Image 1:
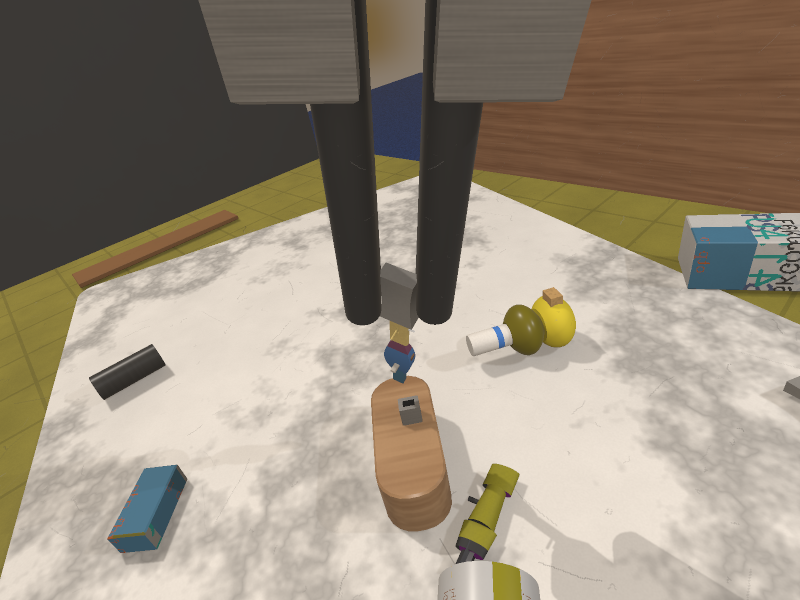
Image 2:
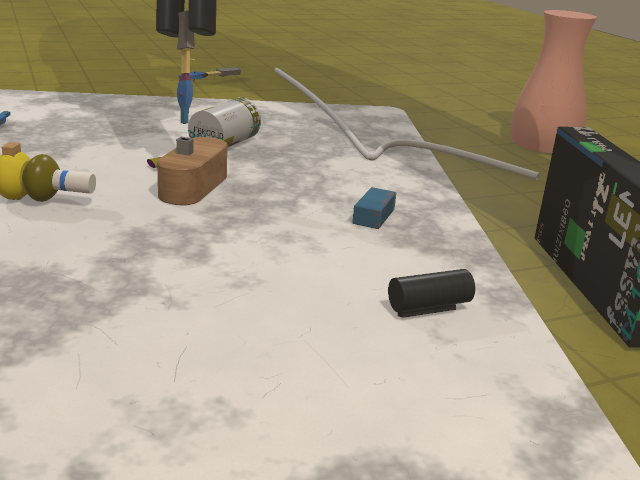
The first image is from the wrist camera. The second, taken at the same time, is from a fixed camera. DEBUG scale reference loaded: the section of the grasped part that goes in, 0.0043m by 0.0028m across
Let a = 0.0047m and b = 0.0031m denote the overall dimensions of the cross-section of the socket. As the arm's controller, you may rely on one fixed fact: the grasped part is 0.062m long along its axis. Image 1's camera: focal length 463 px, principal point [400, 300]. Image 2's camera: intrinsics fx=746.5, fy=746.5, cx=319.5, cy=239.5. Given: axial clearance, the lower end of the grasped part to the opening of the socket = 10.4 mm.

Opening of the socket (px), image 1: [408, 403]
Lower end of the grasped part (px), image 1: [399, 378]
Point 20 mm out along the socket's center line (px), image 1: [399, 365]
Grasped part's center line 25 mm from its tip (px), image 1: [399, 344]
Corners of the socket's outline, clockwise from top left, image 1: [402, 401], [413, 399], [414, 404], [403, 407]
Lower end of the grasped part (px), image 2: [184, 123]
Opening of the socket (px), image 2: [184, 139]
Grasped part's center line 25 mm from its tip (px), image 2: [185, 79]
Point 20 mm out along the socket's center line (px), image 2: [184, 105]
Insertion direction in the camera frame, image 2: [-0.07, 0.90, 0.43]
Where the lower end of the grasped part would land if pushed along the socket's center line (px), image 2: [184, 141]
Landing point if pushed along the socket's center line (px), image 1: [404, 397]

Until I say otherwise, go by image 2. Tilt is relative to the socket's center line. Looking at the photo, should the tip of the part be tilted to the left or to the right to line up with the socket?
To the right.

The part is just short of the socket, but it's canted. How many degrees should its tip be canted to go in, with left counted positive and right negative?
-2°

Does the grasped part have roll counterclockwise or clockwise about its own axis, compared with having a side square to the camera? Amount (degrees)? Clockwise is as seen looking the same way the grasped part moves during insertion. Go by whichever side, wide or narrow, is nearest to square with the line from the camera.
Hard to tell from this view: somewhere between 24° counterclockwise and 84° counterclockwise. A closer look or another angle would help.

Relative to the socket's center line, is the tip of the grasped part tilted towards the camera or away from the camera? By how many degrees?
21° towards

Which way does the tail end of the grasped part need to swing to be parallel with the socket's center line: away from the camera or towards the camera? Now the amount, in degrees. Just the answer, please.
21° towards

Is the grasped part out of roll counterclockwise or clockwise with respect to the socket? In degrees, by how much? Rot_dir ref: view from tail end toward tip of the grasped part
Hard to tell from this view: probably between 52° clockwise and 24° clockwise. I'd look again from closer, or from another side.

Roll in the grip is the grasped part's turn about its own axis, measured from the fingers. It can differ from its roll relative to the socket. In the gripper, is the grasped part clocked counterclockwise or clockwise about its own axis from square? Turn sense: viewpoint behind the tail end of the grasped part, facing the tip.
Clockwise
